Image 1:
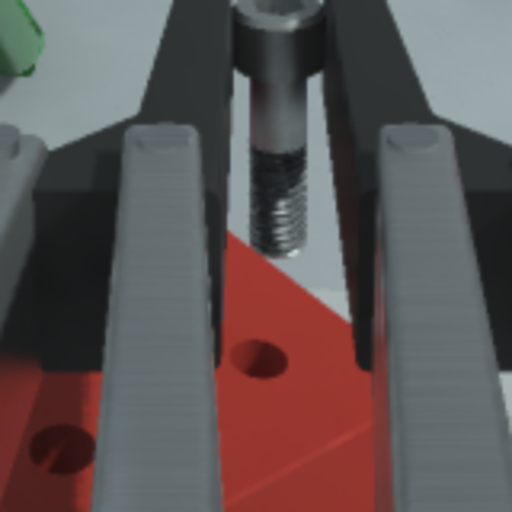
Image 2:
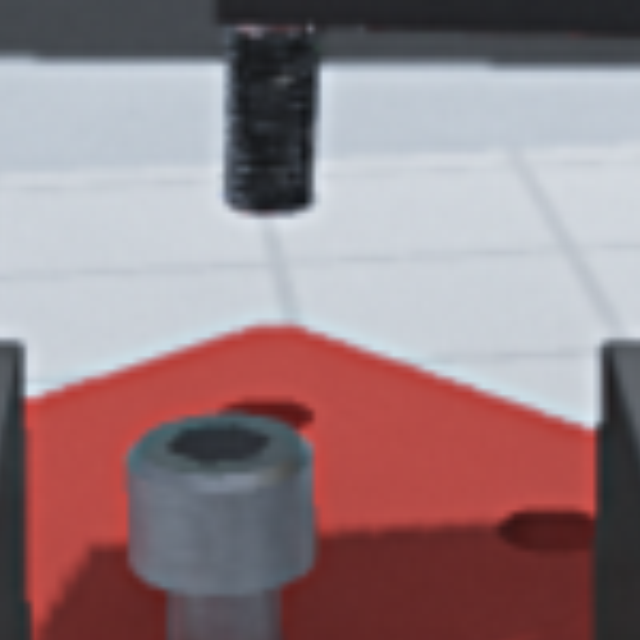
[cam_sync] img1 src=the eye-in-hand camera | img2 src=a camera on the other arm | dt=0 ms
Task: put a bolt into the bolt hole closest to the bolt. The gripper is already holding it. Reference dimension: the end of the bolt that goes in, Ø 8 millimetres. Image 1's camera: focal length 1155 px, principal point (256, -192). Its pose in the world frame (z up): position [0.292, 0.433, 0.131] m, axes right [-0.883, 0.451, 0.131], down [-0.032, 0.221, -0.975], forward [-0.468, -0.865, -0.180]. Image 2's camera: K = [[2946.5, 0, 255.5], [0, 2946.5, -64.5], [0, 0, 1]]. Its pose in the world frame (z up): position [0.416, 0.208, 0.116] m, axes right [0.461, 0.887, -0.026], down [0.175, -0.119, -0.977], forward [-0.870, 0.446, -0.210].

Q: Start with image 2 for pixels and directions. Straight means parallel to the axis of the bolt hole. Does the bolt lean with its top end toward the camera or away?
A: toward
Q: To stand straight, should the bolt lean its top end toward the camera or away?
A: away
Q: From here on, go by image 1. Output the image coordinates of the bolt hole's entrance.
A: (258, 358)
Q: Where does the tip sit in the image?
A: (277, 243)
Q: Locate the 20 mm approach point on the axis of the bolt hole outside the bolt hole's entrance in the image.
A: (278, 228)
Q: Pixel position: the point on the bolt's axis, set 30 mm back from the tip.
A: (278, 38)
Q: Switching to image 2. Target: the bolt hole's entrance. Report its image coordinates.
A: (263, 417)
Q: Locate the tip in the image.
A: (269, 199)
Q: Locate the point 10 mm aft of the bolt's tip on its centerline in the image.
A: (272, 84)
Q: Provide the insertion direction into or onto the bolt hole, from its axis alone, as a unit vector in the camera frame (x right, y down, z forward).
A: [0.03, 0.98, 0.21]
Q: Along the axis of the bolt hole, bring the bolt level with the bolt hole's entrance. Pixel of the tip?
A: (275, 416)
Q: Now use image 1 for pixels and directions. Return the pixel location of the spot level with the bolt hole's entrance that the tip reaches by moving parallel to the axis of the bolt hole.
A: (259, 363)
